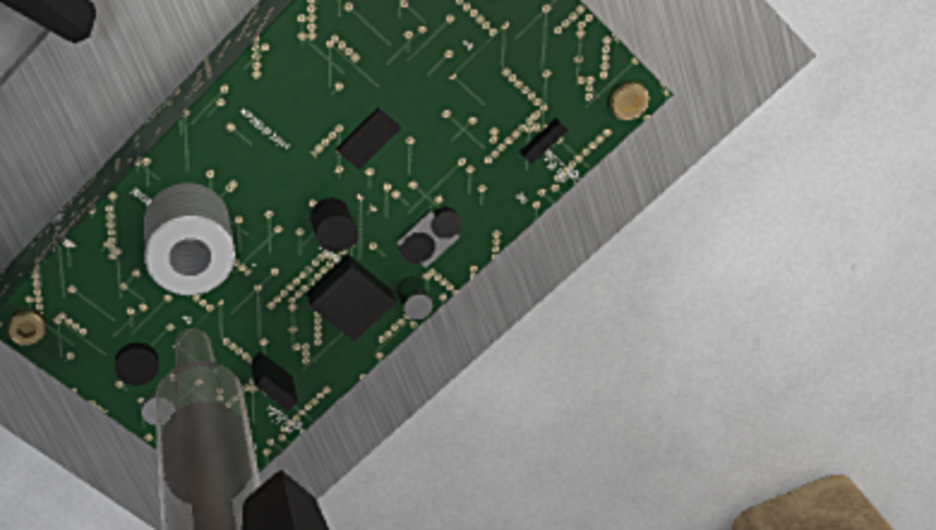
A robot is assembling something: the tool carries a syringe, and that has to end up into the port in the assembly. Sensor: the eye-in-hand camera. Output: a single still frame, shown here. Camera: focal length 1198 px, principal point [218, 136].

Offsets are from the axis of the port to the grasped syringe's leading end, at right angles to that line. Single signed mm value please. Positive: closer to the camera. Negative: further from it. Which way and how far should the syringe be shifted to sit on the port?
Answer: -0.9

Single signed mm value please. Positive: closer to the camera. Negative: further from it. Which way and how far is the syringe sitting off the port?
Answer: 0.9

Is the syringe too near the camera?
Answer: Yes

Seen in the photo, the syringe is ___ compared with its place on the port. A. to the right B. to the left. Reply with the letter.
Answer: B

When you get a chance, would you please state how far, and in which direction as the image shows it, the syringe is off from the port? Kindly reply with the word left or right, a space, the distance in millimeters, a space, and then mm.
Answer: left 0.8 mm

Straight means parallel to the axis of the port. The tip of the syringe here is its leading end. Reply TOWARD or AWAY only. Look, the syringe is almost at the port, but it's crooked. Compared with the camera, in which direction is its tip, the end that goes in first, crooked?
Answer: AWAY

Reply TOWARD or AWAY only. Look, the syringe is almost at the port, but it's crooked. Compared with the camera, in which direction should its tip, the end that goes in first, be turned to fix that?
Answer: TOWARD
